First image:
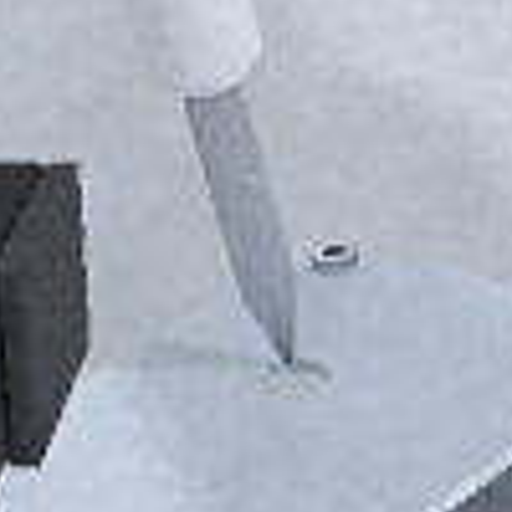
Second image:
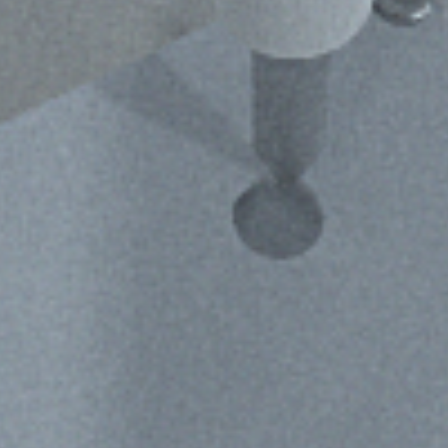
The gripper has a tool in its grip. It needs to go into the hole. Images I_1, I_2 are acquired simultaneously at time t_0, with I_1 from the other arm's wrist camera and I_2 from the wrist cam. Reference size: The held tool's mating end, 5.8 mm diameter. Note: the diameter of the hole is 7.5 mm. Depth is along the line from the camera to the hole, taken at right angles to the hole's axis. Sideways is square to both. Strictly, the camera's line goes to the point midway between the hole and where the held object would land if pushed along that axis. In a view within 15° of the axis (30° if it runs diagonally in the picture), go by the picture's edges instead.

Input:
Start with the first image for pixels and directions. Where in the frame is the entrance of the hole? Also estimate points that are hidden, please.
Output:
(291, 379)
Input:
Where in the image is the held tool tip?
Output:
(290, 363)
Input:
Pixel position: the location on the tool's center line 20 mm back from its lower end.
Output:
(238, 183)
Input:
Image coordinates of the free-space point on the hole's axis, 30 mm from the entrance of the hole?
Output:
(252, 98)
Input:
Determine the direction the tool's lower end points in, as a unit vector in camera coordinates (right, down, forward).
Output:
[0.20, 0.88, 0.43]
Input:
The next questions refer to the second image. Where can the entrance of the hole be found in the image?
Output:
(278, 215)
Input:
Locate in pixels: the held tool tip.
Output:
(287, 184)
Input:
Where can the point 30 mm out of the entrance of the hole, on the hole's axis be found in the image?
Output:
(333, 62)
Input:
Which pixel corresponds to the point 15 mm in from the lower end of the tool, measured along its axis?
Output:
(289, 103)
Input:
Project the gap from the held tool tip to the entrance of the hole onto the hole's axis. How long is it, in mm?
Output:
0.2 mm
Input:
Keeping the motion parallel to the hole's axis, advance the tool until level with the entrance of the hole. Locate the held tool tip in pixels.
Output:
(286, 185)
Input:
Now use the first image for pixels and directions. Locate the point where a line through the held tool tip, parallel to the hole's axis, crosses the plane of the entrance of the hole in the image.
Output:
(290, 364)
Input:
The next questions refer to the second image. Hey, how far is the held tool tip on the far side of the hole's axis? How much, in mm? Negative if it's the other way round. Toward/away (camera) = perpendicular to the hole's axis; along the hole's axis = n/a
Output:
2.8
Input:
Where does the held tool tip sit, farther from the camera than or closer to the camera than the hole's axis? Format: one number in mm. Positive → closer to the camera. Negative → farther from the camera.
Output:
-2.8
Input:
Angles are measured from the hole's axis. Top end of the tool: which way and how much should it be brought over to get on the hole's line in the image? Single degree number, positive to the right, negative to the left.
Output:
7°
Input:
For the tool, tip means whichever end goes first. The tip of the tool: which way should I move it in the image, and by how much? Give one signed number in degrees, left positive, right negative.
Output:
7°
